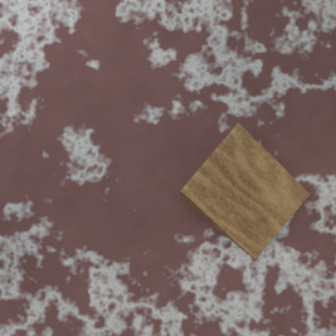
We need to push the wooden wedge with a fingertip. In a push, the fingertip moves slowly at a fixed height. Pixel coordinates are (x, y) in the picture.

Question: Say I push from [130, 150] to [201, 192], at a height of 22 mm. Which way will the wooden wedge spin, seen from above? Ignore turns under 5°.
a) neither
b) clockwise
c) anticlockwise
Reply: c

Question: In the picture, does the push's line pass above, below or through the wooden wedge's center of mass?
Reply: Below it

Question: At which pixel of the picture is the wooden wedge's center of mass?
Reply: [235, 185]

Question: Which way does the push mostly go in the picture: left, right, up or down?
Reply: right
